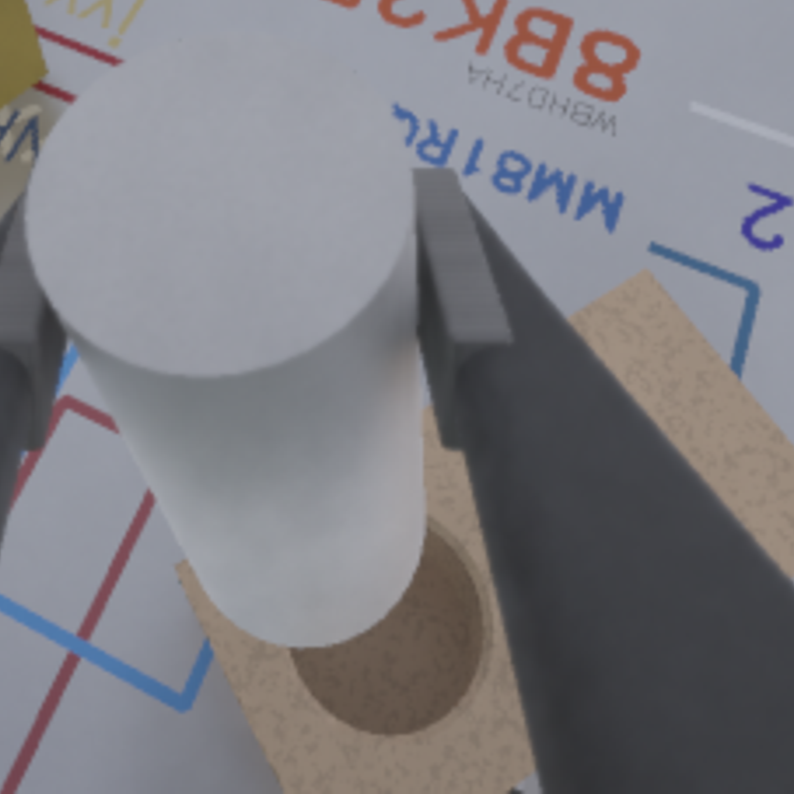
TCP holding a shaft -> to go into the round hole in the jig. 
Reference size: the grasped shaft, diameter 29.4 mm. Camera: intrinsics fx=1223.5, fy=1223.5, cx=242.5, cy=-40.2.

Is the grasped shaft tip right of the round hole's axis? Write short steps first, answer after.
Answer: Leading end at (303,513), round hole at (384,617)
Gap along the axis ≈ 46.2 mm
Pushed straight in, it lands at (302,584)
Its miss has a component of 79.7 px left
Scale that way ≈ 6.61 px/mm
Offset = 79.7 / 6.61 = 12.1 mm
Final answer: No
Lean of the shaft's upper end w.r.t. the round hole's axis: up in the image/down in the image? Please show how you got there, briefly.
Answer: Leading end at (303,513)
50 mm back along its center line: (257,340)
If it were straight, that would be at (305,382)
The difference has a component of 43.9 px up in the image
At about 10.96 px/mm, that's 43.9 / 10.96 = 4.0 mm
Its upper end leans asin(4.0 / 50) = 5° that way, so its leading end points down in the image
Final answer: Up
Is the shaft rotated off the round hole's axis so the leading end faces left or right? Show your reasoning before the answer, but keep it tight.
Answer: Leading end at (303,513)
50 mm back along its center line: (257,340)
If it were straight, that would be at (305,382)
The difference has a component of 47.0 px left
At about 10.99 px/mm, that's 47.0 / 10.99 = 4.3 mm
Its upper end leans asin(4.3 / 50) = 5° that way, so its leading end points right
Final answer: Right
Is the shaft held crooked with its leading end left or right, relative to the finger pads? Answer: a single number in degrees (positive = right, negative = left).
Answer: 7
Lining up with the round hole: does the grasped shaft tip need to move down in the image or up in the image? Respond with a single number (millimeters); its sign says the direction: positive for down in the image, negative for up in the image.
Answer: 4.5
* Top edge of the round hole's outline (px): (377,511)
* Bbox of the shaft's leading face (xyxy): [185, 396, 424, 647]
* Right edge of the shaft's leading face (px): (424,509)
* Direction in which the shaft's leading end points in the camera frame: [0.12, 0.66, 0.75]
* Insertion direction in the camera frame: [0.04, 0.60, 0.80]
